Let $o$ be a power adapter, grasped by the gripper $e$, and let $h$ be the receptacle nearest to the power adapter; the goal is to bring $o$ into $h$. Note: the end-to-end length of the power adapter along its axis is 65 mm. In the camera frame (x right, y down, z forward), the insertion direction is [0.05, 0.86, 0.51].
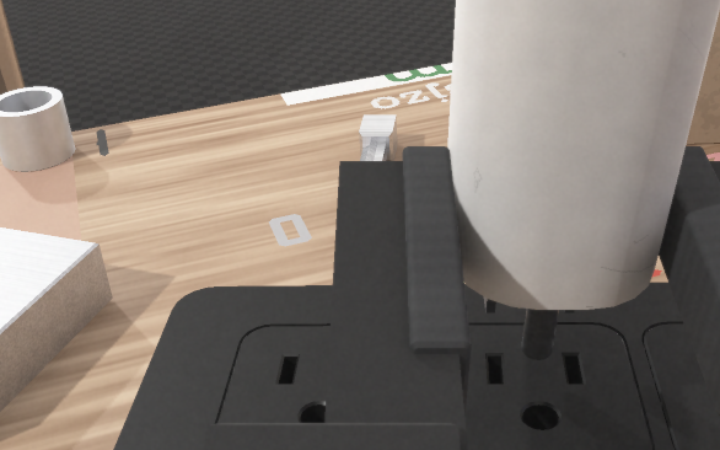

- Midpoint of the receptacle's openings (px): [537, 389]
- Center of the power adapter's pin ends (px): [531, 323]
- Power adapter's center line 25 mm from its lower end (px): [549, 198]
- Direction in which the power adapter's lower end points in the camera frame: [0.00, 0.79, 0.62]
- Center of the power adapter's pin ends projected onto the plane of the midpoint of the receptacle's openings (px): [529, 367]
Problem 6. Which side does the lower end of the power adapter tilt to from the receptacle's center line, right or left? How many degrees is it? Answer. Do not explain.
4° left
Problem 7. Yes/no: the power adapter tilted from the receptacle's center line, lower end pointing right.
No
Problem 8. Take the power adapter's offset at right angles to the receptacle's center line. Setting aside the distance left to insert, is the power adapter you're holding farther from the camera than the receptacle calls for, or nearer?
Farther
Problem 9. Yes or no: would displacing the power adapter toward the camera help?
Yes
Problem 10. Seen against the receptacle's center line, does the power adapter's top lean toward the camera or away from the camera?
Toward
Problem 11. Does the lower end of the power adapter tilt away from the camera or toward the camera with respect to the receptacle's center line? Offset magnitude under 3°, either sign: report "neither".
Away
